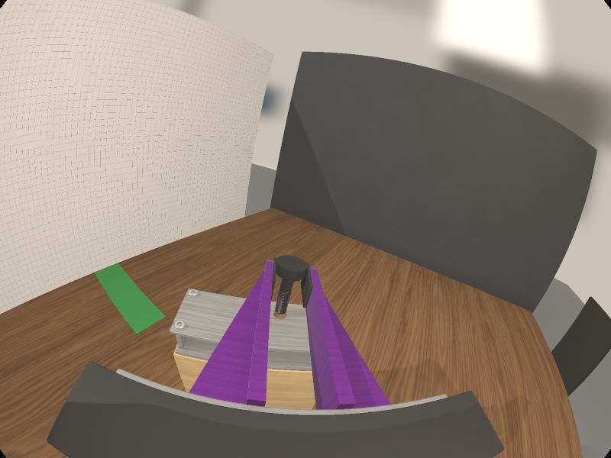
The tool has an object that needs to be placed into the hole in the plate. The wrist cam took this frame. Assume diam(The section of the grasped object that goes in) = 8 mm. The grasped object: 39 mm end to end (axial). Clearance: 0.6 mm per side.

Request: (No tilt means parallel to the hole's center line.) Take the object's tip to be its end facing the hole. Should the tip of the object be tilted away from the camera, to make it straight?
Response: Yes
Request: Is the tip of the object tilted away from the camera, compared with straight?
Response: No
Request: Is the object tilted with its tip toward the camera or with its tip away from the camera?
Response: It's tilted 2.5° with its tip toward the camera.
